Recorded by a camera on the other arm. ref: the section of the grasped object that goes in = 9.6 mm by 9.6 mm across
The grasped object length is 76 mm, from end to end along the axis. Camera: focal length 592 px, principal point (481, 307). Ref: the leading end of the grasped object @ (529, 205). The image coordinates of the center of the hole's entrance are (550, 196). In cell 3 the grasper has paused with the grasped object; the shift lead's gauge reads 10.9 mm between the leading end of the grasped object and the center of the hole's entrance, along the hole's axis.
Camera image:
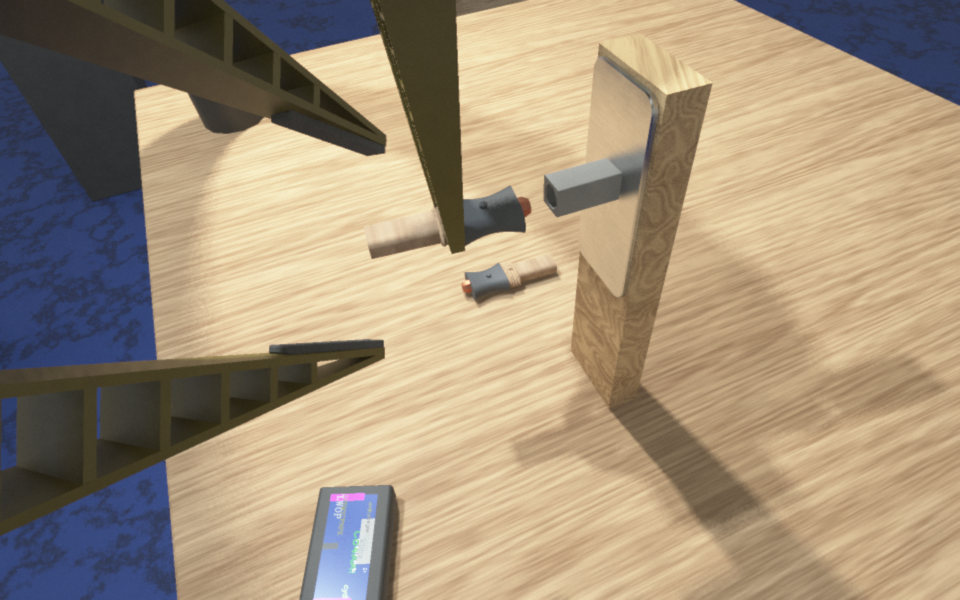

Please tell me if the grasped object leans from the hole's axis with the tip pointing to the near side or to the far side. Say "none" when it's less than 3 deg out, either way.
near side
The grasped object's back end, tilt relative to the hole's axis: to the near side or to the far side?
far side
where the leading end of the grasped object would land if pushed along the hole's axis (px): (550, 199)
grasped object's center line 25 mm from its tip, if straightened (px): (479, 220)
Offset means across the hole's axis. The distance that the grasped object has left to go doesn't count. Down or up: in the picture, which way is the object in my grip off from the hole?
down
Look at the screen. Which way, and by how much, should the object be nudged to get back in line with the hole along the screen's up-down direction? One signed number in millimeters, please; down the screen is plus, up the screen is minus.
-1.5 mm
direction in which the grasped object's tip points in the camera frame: [0.97, -0.24, 0.11]
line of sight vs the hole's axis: 68 deg
